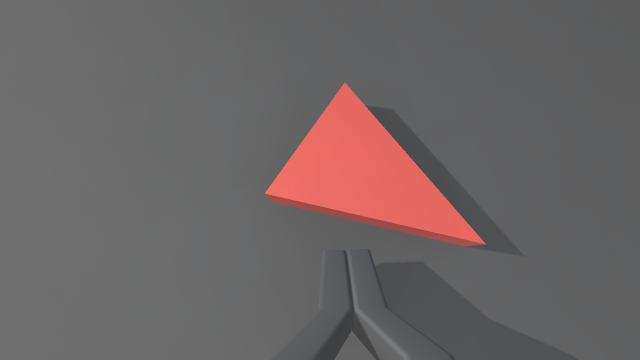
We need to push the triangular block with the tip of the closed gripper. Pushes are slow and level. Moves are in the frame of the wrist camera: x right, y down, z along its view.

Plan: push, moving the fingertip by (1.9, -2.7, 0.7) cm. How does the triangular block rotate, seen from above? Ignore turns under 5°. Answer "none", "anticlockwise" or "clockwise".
anticlockwise
